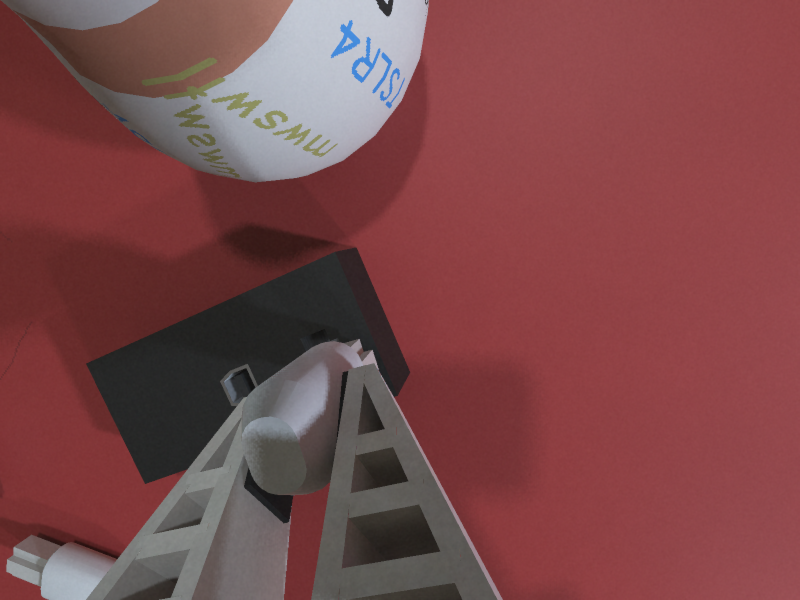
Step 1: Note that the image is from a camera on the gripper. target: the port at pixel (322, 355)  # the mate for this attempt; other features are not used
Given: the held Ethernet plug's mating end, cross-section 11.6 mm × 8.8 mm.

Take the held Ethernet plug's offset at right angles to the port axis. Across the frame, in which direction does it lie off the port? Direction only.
right

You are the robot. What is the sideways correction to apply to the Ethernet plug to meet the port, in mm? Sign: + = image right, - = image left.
-9 mm

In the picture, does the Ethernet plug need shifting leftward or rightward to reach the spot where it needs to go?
It needs shifting leftward.

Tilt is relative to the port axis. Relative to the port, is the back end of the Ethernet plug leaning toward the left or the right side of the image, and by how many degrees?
Toward the right side, 2.6 degrees

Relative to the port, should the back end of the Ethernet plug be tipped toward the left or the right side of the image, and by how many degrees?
Toward the left side, 2.6 degrees

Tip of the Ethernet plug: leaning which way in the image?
Left

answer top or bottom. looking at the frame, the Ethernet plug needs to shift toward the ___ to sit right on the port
top

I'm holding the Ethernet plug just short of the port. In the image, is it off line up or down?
down

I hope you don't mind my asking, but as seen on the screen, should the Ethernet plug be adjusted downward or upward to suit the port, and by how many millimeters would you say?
Upward, 1 mm

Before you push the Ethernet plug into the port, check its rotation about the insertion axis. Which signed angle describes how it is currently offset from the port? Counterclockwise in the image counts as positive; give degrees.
-5.8°

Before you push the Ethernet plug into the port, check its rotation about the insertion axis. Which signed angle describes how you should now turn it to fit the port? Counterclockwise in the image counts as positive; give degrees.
+5.8°

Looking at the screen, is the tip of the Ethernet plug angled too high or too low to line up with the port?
Too low
